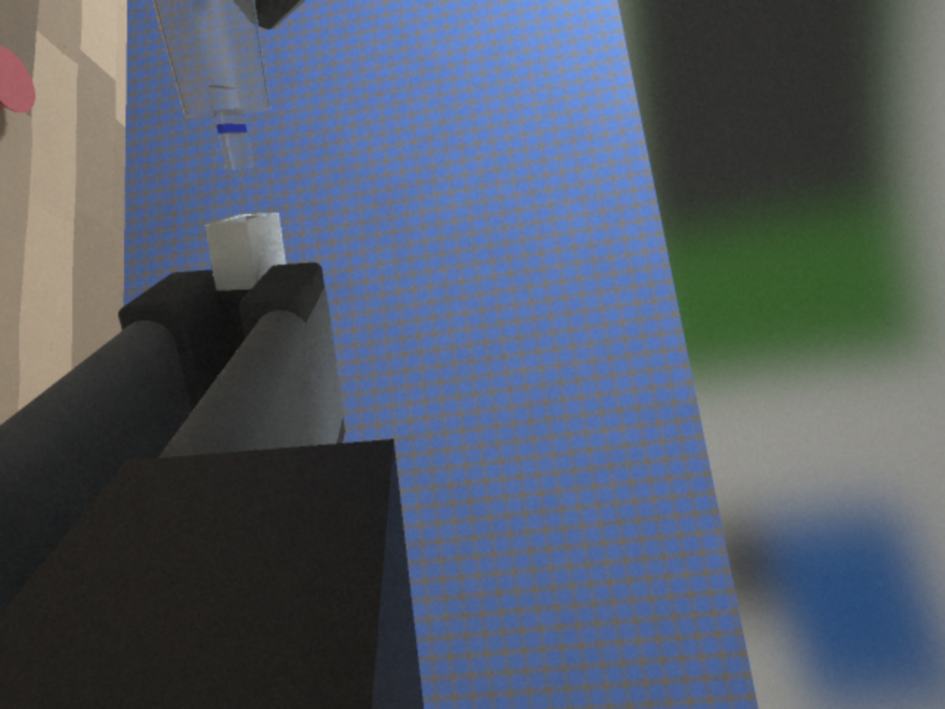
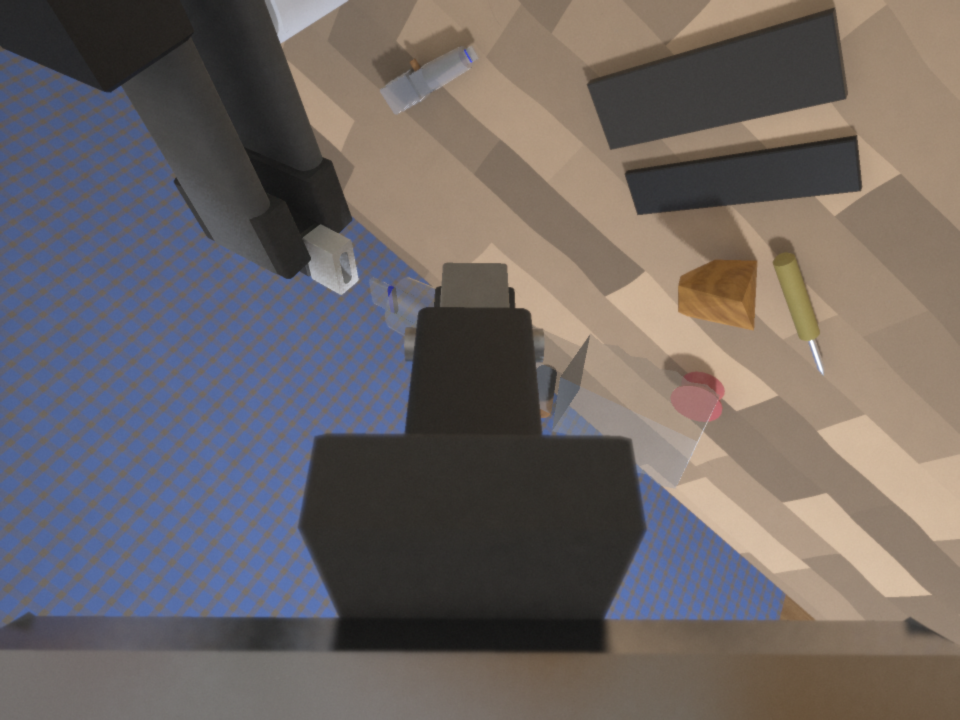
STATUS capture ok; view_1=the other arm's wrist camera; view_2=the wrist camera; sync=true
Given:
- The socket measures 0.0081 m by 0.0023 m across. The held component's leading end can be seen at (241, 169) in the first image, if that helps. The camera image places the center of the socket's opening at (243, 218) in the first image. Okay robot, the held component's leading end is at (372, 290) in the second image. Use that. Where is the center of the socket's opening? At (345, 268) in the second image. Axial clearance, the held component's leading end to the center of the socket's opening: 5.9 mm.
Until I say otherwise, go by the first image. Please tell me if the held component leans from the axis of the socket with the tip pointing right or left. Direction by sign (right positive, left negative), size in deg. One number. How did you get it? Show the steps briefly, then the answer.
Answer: Tip at (241, 169)
10 mm back along its center line: (223, 86)
If it were straight, that would be at (228, 86)
The difference has a component of 4.9 px left
At about 8.47 px/mm, that's 4.9 / 8.47 = 0.6 mm
Its rear end leans asin(0.6 / 10) = 3° that way, so its tip points right
So: +3

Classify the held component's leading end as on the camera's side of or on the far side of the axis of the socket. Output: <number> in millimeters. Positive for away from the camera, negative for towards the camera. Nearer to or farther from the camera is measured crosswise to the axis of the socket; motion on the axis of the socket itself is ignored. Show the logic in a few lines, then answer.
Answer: The first image: tip at (241, 169), socket at (243, 218)
The second image: tip at (372, 290), socket at (345, 268)
Let g be the gap along the axis, d the offset away from the first image's camera, and s the offset to the right in the first image
s ≈ 0.6 mm
In the first image it looks 6.2 mm out along the axis: 1.0 g + 0.09 d = 6.2
In the second image it looks 6.7 mm out along the axis: 0.82 g + 0.55 d - 0.12 s = 6.7
Solving: g = 5.9 mm, d = 3.5 mm
So: +3.5

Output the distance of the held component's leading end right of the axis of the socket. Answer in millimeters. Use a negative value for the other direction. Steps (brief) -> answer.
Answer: Tip at (241, 169), socket at (243, 218)
Gap along the axis ≈ 5.9 mm
Pushed straight in, it lands at (248, 215)
Its miss has a component of 4.6 px right
Scale that way ≈ 8.1 px/mm
Offset = 4.6 / 8.1 = 0.6 mm
So: +0.6

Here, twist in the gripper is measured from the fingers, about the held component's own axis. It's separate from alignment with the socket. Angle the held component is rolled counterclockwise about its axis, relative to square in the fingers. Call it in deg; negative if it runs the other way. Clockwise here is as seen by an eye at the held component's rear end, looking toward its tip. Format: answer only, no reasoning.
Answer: 0
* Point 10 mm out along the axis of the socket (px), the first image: (231, 135)
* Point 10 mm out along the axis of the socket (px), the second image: (384, 289)
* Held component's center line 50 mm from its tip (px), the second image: (599, 397)
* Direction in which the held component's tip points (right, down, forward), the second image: [-0.85, -0.41, 0.33]
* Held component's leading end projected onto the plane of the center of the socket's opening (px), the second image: (350, 278)

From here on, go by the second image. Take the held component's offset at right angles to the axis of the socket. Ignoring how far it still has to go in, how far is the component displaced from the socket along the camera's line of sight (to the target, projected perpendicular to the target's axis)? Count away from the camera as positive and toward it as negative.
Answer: +3.3 mm

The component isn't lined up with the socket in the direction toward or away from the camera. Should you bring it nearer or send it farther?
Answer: Nearer
